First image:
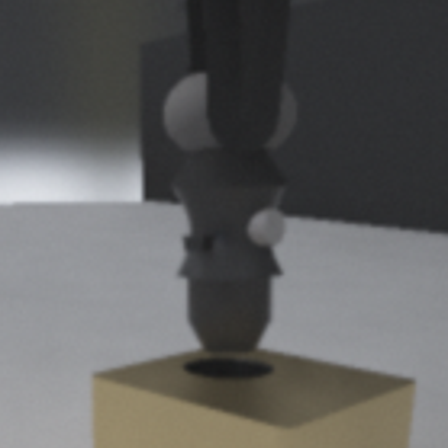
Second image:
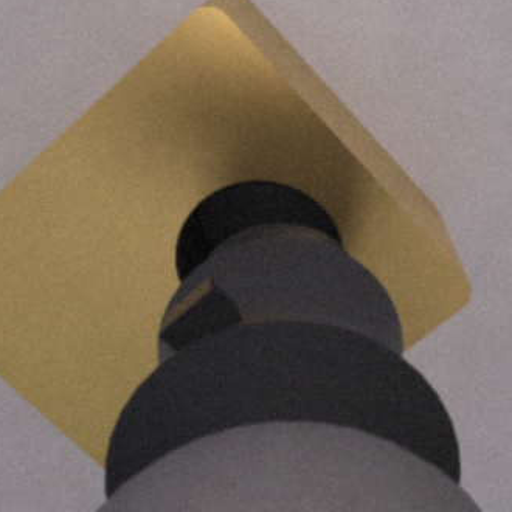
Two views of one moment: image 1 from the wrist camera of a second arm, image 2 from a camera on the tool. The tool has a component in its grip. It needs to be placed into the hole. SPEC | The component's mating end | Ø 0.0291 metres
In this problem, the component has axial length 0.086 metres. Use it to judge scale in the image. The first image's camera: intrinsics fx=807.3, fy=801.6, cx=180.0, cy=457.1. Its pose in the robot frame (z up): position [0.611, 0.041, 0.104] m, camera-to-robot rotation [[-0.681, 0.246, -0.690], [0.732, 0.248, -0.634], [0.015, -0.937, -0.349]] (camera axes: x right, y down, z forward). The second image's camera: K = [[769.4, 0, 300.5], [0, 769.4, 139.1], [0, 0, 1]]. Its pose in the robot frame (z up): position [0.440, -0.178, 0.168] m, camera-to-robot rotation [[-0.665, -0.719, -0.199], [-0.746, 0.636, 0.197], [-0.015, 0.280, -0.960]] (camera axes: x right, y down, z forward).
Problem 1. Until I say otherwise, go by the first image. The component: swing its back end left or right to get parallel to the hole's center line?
right

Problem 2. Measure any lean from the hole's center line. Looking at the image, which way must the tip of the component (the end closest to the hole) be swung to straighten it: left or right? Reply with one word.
left

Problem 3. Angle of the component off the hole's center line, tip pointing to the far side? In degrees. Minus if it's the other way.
-3

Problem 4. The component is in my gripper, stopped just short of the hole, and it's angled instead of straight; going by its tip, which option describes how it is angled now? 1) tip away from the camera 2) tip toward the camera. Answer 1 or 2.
2

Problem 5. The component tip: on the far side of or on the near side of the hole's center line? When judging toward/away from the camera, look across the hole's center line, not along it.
far side

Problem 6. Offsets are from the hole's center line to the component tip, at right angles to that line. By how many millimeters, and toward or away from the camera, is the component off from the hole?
3.9 mm away from the camera.
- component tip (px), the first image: (229, 349)
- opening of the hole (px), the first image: (228, 367)
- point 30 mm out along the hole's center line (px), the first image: (231, 279)
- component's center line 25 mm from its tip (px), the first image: (229, 276)
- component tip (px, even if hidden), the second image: (279, 278)
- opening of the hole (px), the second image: (259, 260)
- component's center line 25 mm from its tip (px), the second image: (280, 350)
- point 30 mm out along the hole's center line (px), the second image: (246, 347)
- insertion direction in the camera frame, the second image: [0.01, -0.28, 0.96]
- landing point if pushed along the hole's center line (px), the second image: (280, 264)
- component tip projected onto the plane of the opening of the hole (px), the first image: (228, 365)

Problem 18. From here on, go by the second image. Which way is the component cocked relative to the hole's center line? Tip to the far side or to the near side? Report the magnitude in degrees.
far side, 2 degrees

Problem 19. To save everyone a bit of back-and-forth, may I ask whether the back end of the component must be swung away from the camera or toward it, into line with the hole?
Away
